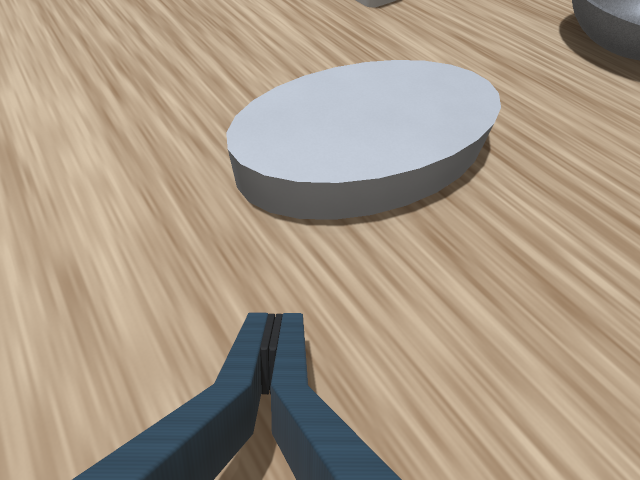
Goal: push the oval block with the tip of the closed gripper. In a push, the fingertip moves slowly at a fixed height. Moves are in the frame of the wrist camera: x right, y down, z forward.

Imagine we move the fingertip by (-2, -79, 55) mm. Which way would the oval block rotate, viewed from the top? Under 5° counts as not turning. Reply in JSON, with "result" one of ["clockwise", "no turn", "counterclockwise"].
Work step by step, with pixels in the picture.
The push goes from (275, 334) to (287, 118).
In the picture, it goes mostly up.
The center of mass is at (368, 132).
The push's line passes left of the center of mass.
Pushing up, left of the center of mass, turns it clockwise.
Answer: {"result": "clockwise"}

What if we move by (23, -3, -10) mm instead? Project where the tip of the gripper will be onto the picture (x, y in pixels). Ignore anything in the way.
(364, 332)
